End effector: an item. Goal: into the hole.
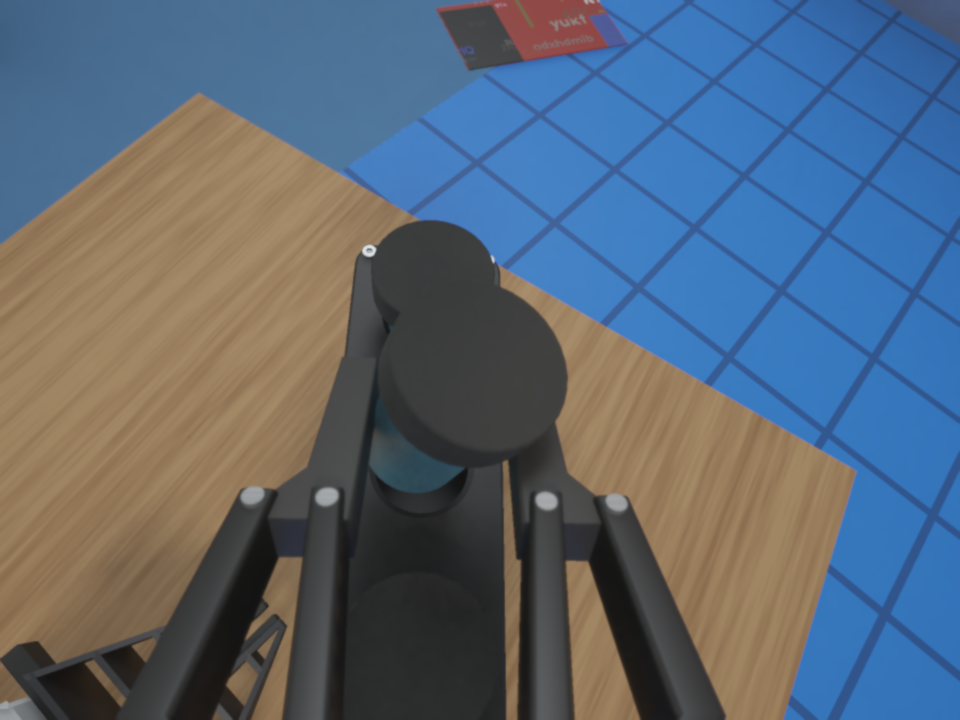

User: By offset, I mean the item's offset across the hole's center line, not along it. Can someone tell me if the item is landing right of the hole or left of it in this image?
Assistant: It's landing left of it.
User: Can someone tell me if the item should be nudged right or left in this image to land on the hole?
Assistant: It should be nudged right.
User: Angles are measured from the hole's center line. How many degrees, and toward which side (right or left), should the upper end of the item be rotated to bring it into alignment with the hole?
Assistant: 13° to the left
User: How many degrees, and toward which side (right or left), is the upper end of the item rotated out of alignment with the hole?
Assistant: 13° to the right
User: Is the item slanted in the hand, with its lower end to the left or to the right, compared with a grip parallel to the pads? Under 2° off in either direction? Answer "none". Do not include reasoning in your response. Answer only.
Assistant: Left
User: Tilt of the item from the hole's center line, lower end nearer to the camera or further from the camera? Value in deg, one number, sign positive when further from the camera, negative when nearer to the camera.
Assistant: -1
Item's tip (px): [414, 441]
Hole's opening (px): [422, 464]
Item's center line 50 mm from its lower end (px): [469, 376]
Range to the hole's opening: 21.0 cm
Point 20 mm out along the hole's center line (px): [424, 446]
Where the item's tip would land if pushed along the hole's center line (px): [412, 464]
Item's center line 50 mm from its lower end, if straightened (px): [420, 372]
